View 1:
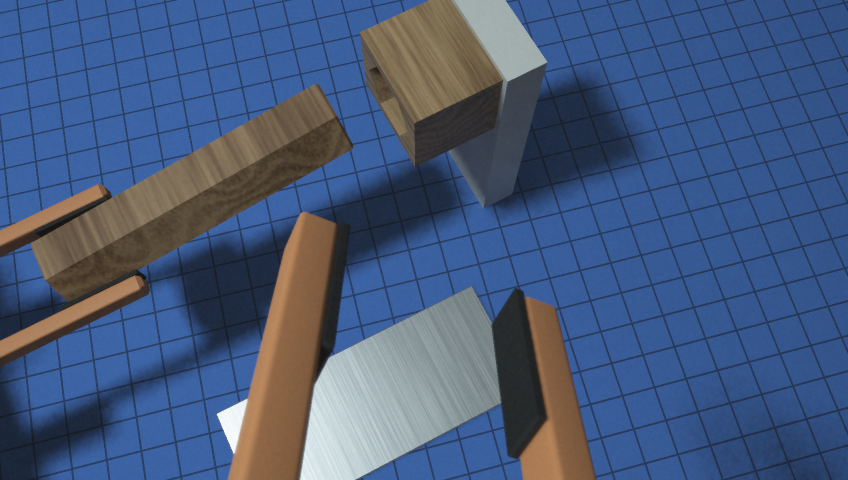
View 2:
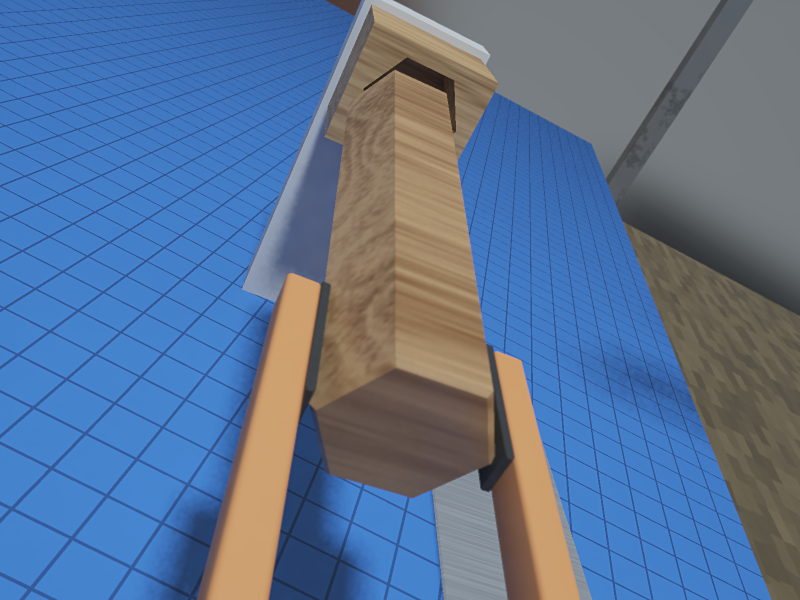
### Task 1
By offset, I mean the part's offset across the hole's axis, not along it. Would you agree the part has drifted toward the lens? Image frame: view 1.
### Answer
No
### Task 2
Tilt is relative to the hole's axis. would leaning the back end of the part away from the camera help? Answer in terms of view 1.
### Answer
no
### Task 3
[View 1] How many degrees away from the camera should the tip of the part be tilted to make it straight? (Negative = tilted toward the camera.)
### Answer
7°
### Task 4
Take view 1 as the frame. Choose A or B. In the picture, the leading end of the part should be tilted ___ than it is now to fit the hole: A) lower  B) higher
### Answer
A
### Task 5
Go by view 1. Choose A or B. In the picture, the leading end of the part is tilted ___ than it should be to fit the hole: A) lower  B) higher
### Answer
B
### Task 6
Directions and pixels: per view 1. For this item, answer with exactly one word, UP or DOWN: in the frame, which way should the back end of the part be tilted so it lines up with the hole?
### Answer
UP
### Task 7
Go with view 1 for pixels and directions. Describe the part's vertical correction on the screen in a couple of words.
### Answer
Move it down
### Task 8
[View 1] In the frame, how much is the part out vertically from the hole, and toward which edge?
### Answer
4 mm, toward the top edge
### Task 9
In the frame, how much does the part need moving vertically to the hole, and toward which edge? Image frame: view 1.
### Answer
4 mm, toward the bottom edge
